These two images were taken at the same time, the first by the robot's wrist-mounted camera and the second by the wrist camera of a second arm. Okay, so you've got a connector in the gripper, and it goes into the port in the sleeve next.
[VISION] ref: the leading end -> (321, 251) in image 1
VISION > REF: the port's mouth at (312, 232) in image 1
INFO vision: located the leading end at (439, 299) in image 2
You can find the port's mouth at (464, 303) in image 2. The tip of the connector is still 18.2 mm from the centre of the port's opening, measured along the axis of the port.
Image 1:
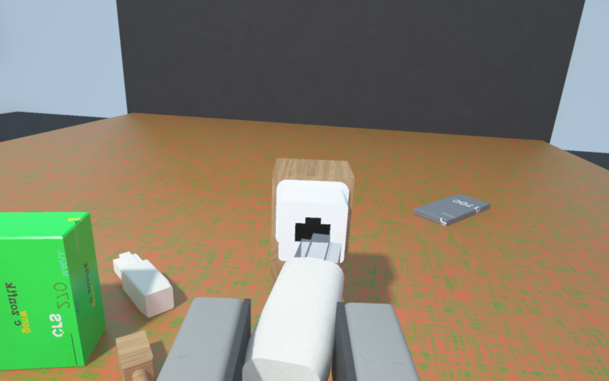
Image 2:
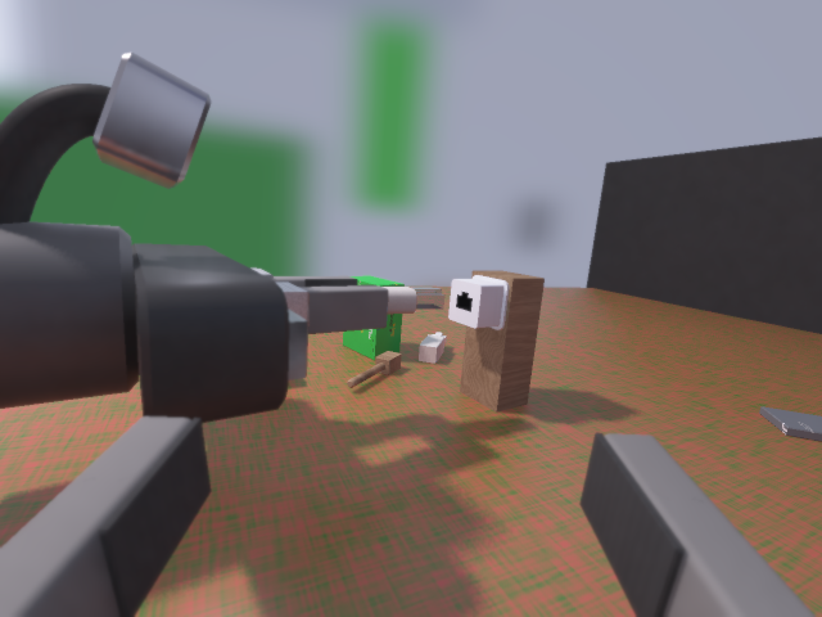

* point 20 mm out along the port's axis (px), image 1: (313, 262)
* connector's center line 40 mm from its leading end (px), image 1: (292, 344)
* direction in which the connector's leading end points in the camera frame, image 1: [0.18, -0.31, 0.93]
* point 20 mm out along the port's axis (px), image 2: (433, 304)
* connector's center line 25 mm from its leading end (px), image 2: (390, 299)
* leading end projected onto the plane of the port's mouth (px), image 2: (467, 298)
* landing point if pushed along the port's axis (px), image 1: (318, 225)

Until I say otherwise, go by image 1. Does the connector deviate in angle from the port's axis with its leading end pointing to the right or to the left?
right

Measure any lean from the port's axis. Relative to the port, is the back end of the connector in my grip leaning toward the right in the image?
No

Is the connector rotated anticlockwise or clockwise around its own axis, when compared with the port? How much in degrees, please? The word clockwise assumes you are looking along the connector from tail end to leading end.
0.0 deg

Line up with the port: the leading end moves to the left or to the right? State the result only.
left

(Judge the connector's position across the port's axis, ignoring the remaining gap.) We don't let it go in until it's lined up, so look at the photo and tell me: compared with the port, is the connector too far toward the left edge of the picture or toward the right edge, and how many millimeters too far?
Toward the right edge, 2.3 mm

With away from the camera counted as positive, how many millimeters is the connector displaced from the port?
-2.5 mm

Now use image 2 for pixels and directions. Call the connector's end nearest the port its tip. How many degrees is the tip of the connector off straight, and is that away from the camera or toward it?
10.1°, toward the camera

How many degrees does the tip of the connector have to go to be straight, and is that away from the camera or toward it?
10.1°, away from the camera
